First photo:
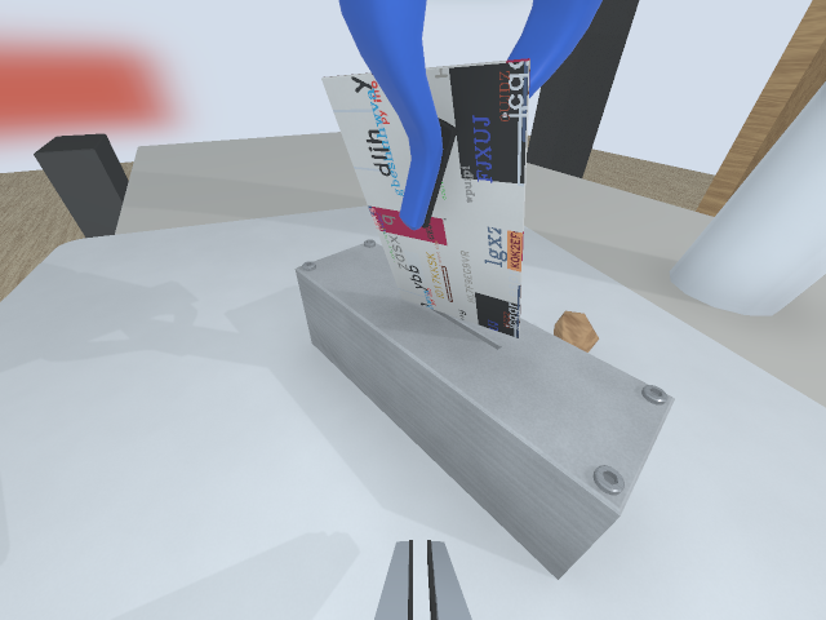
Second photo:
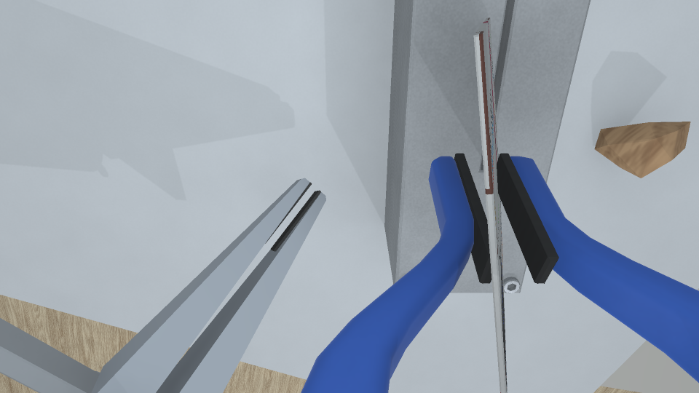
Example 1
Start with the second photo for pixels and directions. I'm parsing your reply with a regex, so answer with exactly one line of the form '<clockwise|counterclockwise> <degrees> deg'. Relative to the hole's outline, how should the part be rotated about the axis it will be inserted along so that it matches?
clockwise 12 deg
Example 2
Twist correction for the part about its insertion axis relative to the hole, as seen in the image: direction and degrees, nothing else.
clockwise 12°
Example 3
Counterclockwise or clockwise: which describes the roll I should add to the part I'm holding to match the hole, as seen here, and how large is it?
Clockwise, 12°.
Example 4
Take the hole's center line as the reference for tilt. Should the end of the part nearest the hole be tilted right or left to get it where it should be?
left
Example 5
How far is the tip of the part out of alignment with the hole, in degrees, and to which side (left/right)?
18 degrees, right
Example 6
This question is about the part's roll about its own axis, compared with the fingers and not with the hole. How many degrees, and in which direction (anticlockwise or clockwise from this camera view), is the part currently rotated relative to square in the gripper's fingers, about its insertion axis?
12°, anticlockwise
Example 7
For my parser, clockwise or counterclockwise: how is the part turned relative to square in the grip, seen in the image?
counterclockwise
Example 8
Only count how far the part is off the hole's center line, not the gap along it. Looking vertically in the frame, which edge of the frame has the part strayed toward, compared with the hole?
The bottom edge
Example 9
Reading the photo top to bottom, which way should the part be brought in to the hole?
Toward the top
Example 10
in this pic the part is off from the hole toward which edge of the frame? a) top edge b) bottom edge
b
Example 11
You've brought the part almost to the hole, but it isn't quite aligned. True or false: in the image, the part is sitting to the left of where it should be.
True
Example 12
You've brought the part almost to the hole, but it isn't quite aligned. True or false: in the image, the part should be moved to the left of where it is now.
False
